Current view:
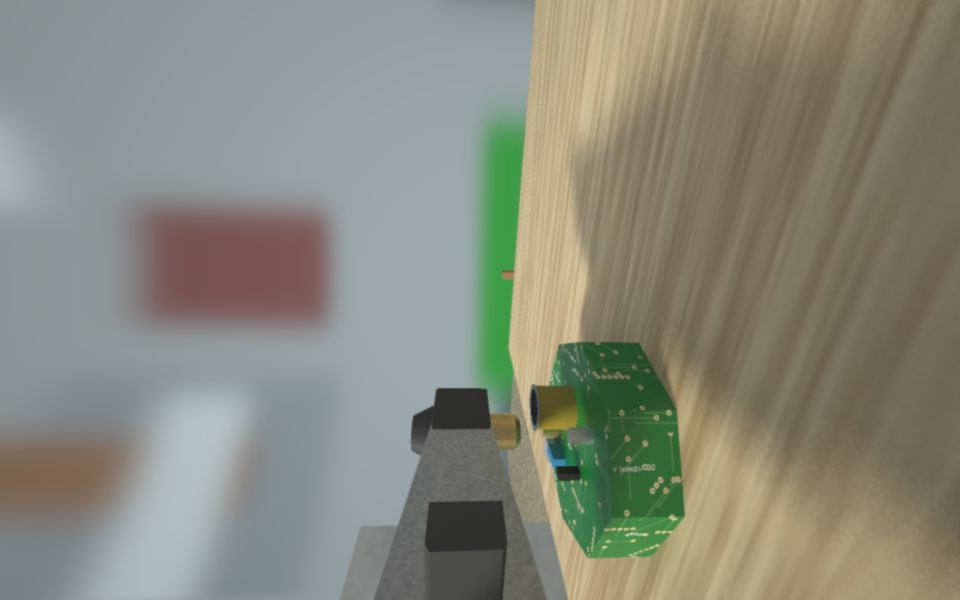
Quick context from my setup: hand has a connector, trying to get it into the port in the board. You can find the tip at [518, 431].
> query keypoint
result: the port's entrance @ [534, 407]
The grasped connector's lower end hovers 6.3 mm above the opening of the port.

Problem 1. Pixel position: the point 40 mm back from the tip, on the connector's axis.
[416, 432]

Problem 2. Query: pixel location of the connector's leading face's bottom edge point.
[519, 444]

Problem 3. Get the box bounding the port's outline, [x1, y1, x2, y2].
[530, 388, 537, 426]

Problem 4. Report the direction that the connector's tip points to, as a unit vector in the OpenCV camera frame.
[1.00, 0.02, 0.08]

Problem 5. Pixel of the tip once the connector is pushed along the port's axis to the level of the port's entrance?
[534, 431]
